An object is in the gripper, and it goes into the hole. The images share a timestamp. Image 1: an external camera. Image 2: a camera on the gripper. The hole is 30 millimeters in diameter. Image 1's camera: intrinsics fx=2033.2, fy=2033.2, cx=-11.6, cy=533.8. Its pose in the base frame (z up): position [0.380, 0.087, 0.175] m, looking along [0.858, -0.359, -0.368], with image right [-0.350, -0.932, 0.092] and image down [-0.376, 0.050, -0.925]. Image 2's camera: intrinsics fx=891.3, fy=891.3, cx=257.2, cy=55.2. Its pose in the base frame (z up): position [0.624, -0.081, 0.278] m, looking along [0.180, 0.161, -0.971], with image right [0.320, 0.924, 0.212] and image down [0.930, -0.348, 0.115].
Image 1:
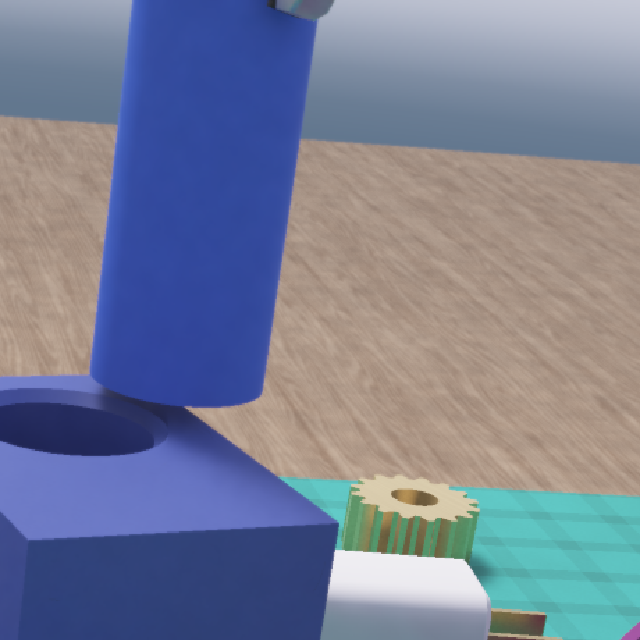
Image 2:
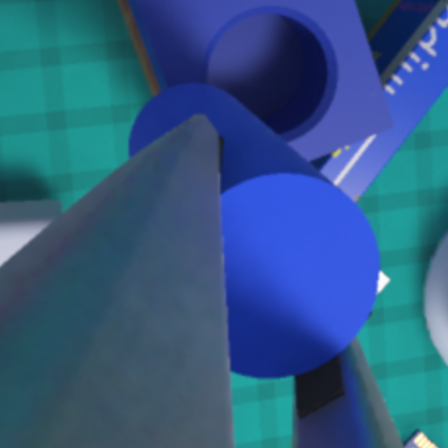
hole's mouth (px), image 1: [65, 420]
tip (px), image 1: [175, 379]
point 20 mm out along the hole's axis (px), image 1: [78, 302]
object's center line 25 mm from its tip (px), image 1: [194, 236]
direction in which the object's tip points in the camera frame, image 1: [-0.09, 0.93, 0.37]
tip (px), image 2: [192, 145]
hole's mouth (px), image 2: [270, 76]
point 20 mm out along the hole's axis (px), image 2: [291, 88]
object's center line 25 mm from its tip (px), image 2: [209, 171]
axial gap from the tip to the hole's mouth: 4 mm
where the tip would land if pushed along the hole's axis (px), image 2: [190, 142]
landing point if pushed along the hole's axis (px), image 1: [173, 401]

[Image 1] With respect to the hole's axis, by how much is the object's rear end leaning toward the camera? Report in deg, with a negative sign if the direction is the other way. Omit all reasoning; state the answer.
0

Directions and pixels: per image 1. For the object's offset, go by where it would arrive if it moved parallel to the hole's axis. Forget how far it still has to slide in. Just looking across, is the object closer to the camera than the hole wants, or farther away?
farther away

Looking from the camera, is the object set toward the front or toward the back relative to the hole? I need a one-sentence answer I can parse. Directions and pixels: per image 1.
It is set toward the back.

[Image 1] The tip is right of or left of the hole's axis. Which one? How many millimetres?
right, 18 mm

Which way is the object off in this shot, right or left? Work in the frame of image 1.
It's off to the right.

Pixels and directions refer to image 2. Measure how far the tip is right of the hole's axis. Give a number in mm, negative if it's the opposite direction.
-20

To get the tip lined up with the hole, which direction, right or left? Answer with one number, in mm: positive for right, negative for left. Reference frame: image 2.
+20
